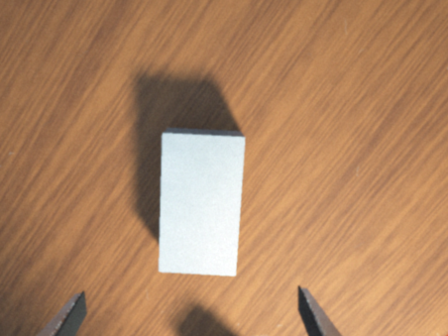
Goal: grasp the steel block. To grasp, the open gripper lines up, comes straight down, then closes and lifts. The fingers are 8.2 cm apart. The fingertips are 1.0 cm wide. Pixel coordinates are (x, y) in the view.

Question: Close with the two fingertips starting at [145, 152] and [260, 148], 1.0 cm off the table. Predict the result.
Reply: It swings in the fingers, since they grip too far from its center of mass.
